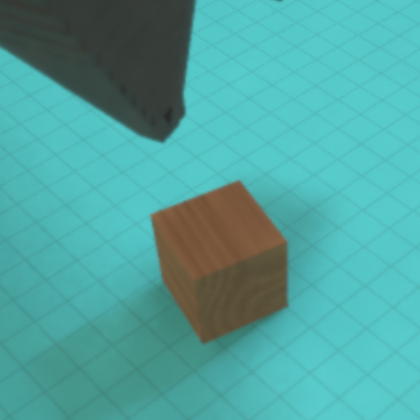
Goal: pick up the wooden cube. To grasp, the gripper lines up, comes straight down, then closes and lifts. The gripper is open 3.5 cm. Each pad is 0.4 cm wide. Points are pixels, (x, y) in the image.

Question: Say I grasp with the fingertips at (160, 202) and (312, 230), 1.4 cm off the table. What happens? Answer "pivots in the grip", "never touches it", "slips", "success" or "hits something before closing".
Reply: slips
